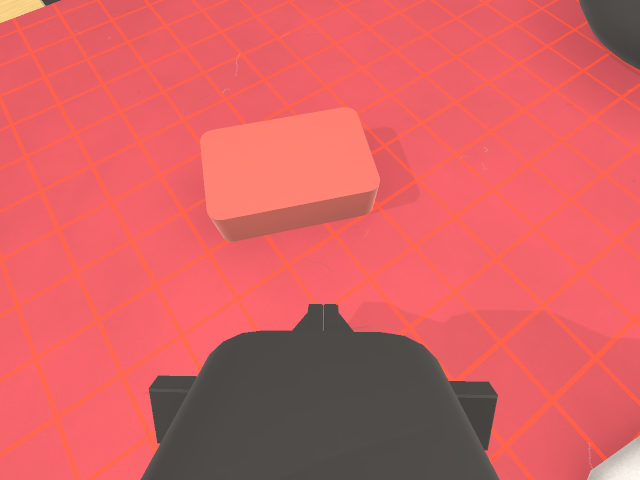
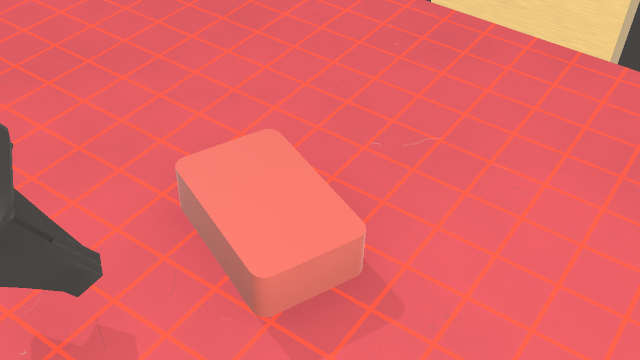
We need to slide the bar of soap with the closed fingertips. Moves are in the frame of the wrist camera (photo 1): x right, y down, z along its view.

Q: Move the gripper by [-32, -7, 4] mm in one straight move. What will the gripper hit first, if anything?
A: Nothing

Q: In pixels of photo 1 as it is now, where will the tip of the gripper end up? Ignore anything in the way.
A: [246, 300]

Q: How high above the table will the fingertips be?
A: 18 mm
